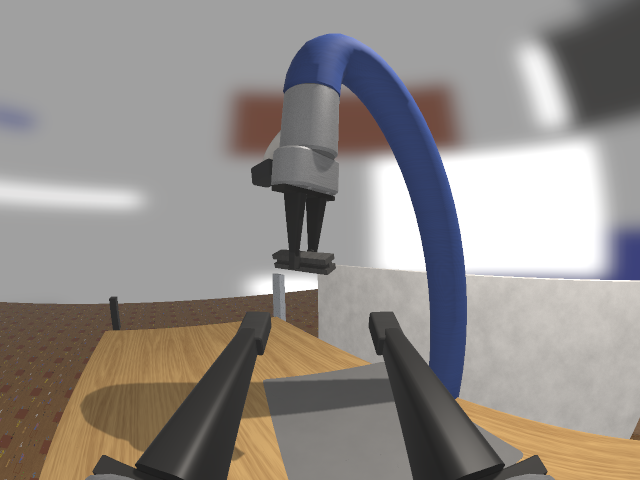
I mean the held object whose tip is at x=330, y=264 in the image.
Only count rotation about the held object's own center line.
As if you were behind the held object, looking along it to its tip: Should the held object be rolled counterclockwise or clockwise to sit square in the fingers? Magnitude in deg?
Counterclockwise, 20°
